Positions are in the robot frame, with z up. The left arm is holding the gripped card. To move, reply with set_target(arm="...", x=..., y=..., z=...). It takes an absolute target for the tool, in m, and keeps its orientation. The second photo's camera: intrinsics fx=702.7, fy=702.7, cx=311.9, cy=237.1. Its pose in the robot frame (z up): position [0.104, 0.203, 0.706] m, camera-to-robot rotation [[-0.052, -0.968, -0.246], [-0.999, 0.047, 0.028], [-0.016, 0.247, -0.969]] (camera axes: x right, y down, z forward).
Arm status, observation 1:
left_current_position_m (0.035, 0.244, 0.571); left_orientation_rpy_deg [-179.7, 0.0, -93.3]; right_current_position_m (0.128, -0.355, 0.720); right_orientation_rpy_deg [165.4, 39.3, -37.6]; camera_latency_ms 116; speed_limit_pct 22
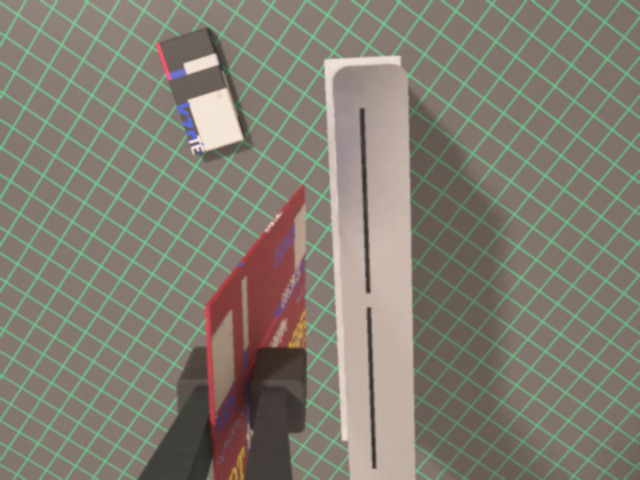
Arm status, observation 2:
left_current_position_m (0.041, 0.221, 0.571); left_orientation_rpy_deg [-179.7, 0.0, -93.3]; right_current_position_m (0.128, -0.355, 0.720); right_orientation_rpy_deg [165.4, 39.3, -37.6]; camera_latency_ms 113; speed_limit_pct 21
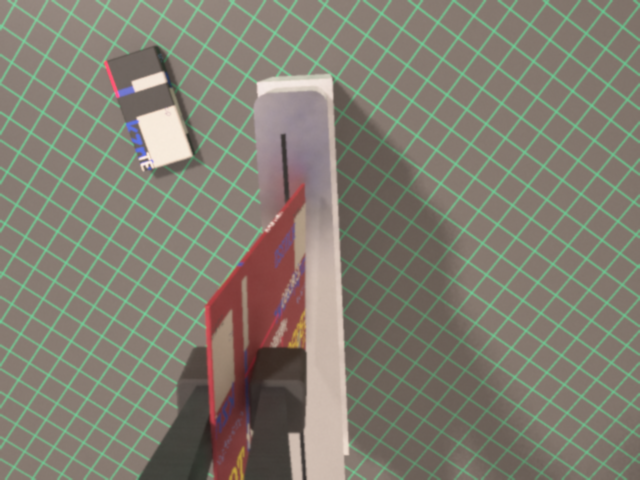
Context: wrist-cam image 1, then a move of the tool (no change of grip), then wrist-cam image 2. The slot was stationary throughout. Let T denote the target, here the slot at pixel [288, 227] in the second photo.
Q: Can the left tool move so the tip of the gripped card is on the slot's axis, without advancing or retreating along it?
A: set_target(arm="left", x=0.053, y=0.225, z=0.571)
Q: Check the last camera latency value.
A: 113 ms
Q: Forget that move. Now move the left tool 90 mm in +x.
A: set_target(arm="left", x=0.131, y=0.221, z=0.571)
